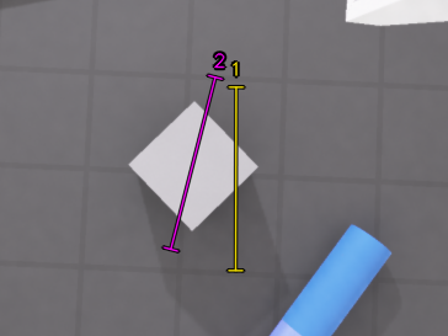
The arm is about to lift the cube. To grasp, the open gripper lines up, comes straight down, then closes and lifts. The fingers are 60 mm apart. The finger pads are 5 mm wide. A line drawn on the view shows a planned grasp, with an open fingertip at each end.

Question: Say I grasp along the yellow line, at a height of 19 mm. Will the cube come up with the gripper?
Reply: No
